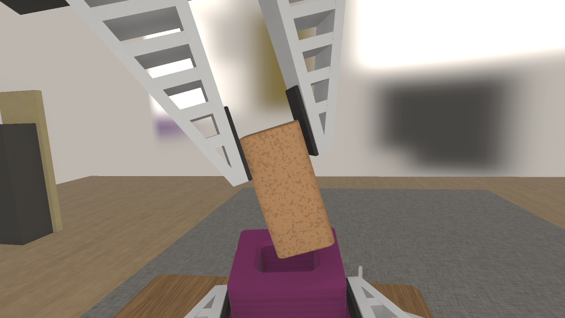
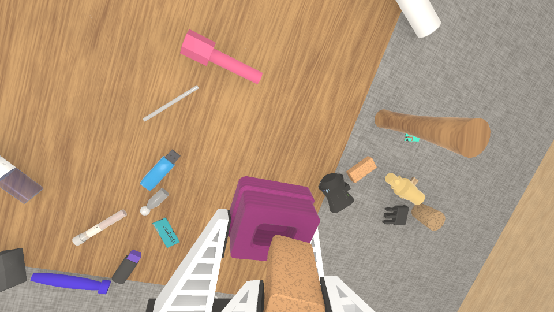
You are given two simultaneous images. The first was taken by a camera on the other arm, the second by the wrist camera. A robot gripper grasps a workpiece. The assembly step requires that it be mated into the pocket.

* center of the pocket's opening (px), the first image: [287, 254]
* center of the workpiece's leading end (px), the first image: [305, 243]
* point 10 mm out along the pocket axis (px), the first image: [285, 229]
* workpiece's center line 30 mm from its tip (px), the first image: [277, 155]
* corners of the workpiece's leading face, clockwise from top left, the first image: [280, 242], [331, 228], [335, 245], [277, 260]
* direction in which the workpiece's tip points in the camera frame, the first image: [0.30, 0.94, 0.16]
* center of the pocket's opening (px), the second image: [275, 238]
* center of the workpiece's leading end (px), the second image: [289, 250]
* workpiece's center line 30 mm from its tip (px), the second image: [292, 297]
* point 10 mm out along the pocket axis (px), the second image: [279, 255]
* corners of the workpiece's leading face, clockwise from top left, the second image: [273, 233], [313, 243], [305, 267], [266, 257]
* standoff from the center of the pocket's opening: 5.3 mm
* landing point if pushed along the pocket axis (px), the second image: [287, 241]
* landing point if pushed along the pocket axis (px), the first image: [306, 256]

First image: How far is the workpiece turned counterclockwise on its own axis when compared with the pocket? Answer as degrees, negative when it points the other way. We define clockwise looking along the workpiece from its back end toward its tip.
0.7

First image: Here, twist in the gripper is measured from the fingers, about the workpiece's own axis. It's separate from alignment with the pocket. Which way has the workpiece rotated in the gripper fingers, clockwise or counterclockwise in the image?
Clockwise

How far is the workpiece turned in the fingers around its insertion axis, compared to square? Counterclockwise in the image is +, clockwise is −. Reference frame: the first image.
-19.9°

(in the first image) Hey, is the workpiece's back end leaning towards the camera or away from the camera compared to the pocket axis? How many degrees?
away, 12.8 degrees

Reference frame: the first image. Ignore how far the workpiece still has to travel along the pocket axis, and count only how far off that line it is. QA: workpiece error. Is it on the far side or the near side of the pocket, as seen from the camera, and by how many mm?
Near side, 1.4 mm

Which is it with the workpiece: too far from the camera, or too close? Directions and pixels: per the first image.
Too close to the camera, 1.4 mm.

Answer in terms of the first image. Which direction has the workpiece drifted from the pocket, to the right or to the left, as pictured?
It has drifted to the right.

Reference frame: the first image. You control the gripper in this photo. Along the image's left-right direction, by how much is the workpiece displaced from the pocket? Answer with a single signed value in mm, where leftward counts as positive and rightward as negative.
-6.3 mm

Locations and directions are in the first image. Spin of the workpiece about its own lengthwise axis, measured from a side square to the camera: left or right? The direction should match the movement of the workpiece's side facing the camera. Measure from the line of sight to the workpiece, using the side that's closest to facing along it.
left

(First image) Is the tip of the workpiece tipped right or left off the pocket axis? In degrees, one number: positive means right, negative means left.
14.2

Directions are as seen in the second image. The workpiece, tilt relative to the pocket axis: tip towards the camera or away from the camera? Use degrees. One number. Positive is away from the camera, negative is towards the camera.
17.9

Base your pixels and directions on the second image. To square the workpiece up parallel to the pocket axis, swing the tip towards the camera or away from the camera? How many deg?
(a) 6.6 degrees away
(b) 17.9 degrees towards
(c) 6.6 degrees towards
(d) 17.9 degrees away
b
